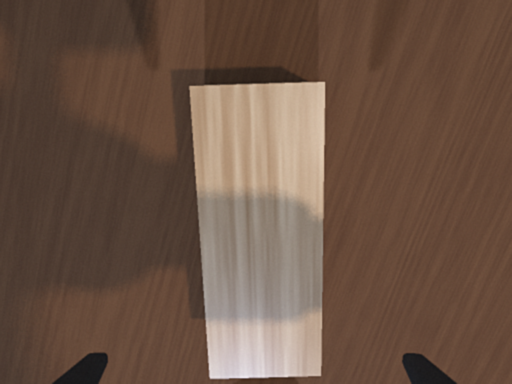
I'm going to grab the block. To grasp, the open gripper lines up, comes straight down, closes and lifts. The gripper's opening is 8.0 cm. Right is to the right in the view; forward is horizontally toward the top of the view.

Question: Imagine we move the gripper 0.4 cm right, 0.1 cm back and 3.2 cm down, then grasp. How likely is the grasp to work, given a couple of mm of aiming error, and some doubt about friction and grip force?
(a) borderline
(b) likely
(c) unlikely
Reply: c

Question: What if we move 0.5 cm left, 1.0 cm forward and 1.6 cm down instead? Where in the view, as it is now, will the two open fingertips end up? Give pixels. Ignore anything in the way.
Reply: (107, 295) and (371, 295)

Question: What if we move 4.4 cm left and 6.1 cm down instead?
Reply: (53, 263) and (246, 263)
